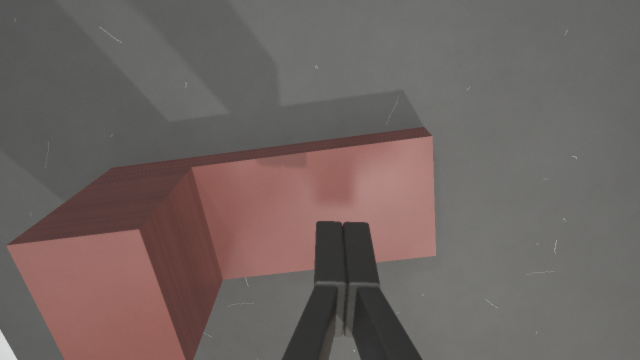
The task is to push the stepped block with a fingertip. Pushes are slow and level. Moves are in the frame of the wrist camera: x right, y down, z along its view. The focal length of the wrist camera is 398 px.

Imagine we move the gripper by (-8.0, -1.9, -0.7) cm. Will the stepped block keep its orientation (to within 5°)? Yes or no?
No

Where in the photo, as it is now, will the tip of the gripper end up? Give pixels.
(115, 196)

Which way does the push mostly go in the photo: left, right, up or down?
left
